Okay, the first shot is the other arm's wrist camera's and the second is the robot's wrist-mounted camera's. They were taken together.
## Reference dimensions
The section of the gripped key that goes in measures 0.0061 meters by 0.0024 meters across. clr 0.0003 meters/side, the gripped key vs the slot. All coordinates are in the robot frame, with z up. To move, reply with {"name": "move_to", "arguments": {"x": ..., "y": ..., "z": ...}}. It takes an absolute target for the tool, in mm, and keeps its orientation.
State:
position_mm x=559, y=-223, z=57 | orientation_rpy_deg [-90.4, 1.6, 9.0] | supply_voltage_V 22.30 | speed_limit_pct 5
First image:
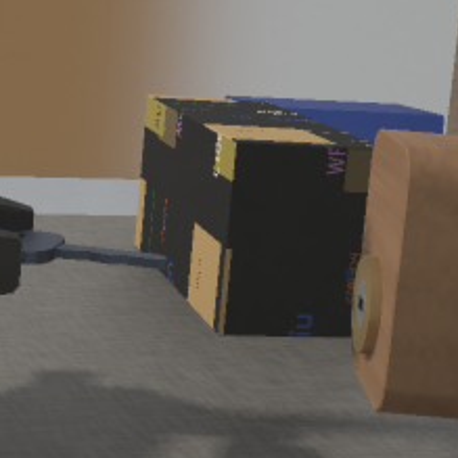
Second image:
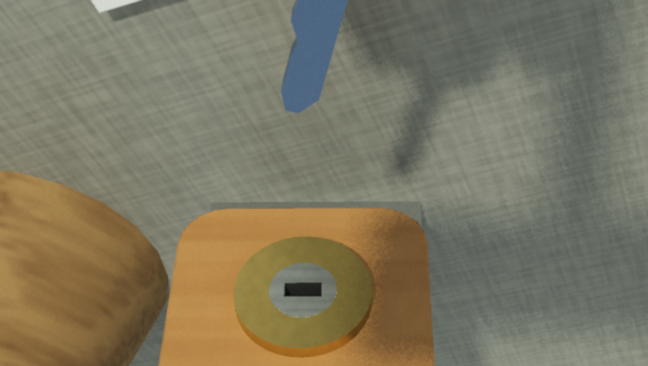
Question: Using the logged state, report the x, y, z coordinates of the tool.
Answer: x=559, y=-223, z=57
